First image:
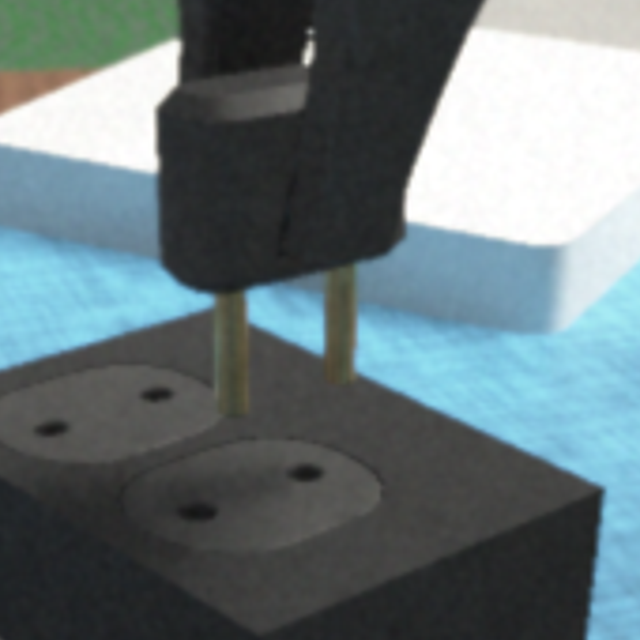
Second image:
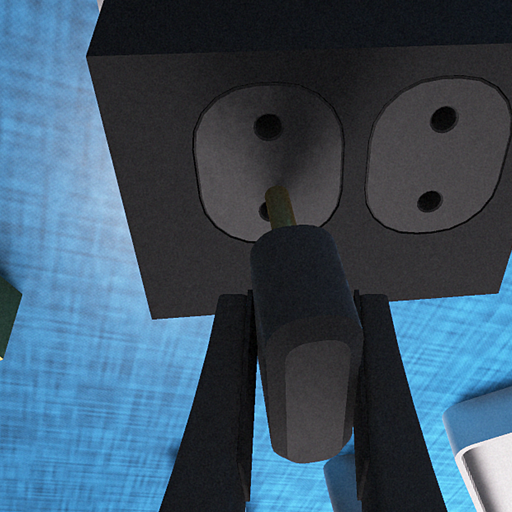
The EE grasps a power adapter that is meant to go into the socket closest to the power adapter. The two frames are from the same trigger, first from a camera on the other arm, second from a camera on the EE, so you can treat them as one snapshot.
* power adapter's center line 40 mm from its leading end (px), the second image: [315, 406]
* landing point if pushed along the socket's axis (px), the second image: [273, 198]
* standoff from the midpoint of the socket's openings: 0.012 m
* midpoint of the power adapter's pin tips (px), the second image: [277, 234]
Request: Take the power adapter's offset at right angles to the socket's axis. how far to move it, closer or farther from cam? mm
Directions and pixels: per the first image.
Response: closer, 4 mm
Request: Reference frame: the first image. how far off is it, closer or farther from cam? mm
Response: farther, 4 mm
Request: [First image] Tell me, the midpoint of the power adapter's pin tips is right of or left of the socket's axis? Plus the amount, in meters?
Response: right, 0.005 m
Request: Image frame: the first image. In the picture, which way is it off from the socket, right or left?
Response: right
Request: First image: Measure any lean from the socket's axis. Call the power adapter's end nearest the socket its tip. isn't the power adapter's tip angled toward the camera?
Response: yes
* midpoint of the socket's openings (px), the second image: [270, 171]
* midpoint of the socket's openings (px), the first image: [252, 491]
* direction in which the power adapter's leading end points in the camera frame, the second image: [-0.19, -0.73, 0.66]
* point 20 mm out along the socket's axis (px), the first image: [251, 351]
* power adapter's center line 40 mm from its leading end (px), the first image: [286, 80]
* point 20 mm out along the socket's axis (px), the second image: [278, 234]
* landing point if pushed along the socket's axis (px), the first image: [286, 477]
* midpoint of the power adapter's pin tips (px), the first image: [287, 397]
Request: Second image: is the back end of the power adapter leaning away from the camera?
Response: yes
